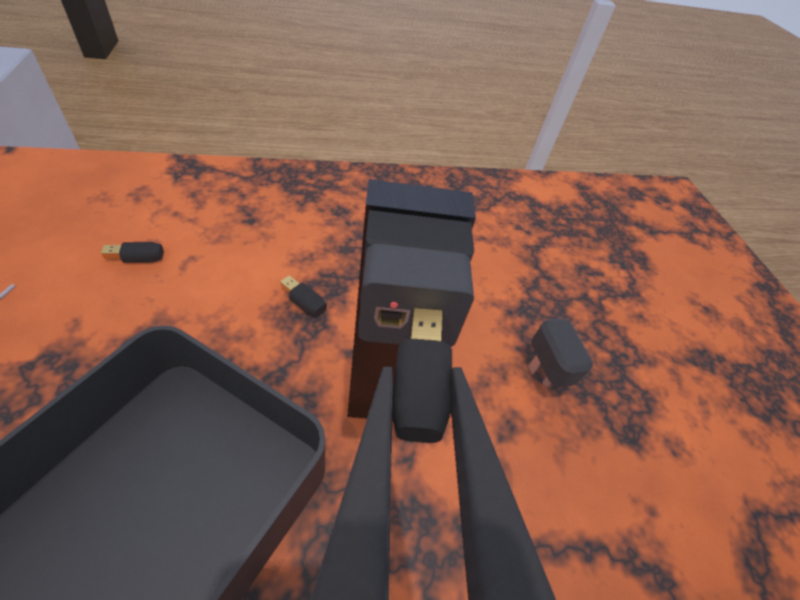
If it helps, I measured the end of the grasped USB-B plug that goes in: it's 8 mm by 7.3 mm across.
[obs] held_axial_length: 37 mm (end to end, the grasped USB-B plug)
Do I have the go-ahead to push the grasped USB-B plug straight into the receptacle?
Not yet. Swing the grasped USB-B plug's tail end 4.3° right, pivoting on its tip. Roll it 7.9° clockwise, as seen from its tail end. Move the grasped USB-B plug 10.9 mm left and 1.7 mm away from the camera. Then guide it straight in.
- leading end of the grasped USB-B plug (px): [427, 316]
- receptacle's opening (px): [391, 318]
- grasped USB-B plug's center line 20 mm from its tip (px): [423, 375]
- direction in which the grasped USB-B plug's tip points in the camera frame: [0.10, -0.76, 0.65]
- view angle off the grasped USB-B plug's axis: 51.9°

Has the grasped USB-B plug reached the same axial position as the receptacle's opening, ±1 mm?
yes
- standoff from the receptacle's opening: 0.5 mm
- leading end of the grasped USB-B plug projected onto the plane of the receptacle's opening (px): [427, 315]
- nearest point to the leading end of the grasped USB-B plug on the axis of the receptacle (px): [391, 319]
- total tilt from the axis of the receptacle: 4.4°
